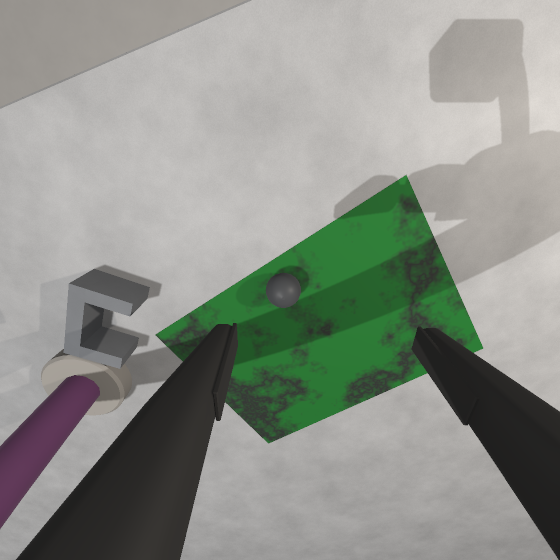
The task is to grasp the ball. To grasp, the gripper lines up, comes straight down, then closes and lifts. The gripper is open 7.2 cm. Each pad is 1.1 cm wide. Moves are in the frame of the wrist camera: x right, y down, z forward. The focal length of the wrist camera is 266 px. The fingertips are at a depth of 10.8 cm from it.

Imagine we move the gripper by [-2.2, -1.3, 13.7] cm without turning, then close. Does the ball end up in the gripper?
Yes
